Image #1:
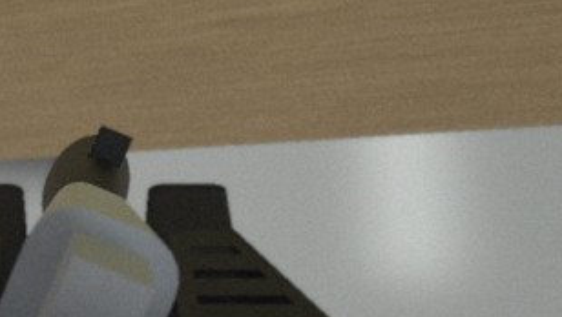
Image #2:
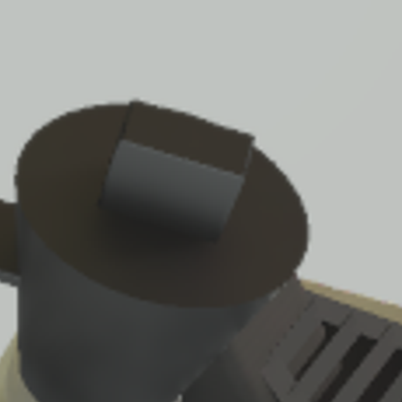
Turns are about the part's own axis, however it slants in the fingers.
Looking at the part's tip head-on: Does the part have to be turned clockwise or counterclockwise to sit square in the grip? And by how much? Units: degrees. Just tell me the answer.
23° clockwise
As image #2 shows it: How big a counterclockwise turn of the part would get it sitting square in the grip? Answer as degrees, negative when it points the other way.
-23
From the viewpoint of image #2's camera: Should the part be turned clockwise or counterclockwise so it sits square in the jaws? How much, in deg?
23° clockwise
